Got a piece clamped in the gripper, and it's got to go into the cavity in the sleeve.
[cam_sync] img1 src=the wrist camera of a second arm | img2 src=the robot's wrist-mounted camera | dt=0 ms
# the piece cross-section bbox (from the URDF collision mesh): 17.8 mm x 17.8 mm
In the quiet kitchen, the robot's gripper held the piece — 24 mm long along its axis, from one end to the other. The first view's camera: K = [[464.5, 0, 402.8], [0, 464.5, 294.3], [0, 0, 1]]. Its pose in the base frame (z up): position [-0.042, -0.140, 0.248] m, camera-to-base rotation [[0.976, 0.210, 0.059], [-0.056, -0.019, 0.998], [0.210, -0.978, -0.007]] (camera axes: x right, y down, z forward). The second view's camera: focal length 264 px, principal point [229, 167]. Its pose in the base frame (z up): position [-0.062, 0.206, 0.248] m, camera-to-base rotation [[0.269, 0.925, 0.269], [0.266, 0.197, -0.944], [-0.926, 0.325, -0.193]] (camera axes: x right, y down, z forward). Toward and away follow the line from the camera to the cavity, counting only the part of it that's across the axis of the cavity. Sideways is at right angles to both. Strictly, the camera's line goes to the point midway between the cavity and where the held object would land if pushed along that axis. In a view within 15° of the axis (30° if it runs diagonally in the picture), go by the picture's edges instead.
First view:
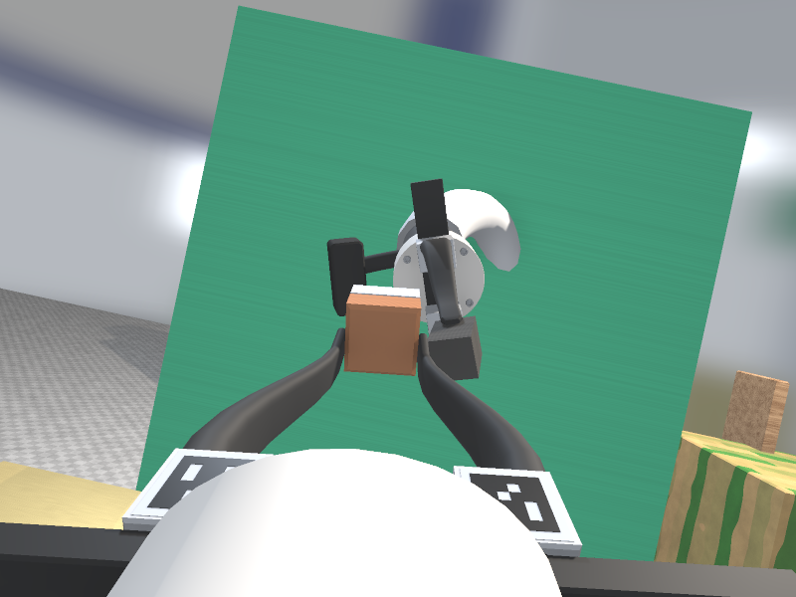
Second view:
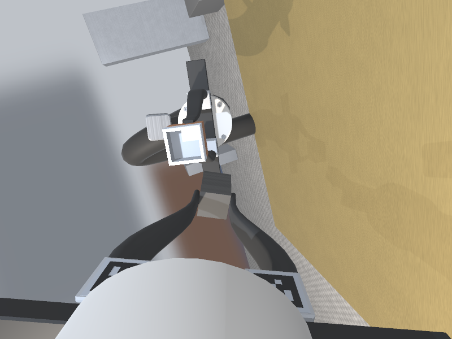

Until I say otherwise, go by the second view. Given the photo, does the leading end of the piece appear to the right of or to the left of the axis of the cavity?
Right
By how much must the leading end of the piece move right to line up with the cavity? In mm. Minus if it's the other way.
-28.3
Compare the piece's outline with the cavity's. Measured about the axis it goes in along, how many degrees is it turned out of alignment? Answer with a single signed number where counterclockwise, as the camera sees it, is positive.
-16 degrees
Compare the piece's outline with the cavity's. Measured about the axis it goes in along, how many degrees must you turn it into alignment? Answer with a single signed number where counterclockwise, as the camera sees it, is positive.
+16 degrees
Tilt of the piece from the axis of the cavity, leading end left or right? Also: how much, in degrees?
5° left
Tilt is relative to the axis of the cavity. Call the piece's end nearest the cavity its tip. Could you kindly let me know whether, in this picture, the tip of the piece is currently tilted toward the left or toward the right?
The tip is tilted toward the left.
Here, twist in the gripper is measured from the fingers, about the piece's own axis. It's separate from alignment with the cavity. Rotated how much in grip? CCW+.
-4°
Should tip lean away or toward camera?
away
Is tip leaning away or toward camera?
toward
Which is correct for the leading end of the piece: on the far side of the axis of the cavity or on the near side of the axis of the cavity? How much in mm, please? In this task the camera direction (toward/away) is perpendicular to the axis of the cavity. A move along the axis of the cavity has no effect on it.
15.5 mm to the far side
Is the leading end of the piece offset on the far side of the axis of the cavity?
Yes
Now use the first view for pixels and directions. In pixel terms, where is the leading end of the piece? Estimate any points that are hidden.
[452, 360]
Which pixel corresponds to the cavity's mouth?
[384, 317]
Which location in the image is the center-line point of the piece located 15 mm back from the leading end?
[456, 345]
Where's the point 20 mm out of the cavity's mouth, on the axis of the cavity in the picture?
[386, 301]
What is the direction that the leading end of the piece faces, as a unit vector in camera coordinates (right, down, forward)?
[-0.22, 0.29, -0.93]
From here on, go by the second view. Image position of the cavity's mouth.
[184, 145]
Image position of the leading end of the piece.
[215, 184]
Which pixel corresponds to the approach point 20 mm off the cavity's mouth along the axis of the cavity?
[178, 152]
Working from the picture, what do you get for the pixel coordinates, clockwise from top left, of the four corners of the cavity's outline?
[166, 132], [196, 128], [201, 158], [171, 162]
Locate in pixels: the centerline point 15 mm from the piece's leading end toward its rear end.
[214, 197]
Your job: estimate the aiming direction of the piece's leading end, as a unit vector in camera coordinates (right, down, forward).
[0.00, -0.48, 0.88]
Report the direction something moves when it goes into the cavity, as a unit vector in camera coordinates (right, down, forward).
[0.01, -0.28, 0.96]
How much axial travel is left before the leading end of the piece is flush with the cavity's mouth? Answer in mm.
2.3 mm
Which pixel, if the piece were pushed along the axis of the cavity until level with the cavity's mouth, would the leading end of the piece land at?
[215, 182]
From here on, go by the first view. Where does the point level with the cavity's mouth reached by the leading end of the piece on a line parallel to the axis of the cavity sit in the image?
[452, 362]
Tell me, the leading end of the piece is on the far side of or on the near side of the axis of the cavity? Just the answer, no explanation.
Far side
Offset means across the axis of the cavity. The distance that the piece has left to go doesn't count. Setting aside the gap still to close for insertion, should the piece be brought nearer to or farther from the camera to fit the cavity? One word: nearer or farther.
nearer
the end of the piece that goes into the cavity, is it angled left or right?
left
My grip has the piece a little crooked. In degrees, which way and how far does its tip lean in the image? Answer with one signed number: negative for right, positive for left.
12°
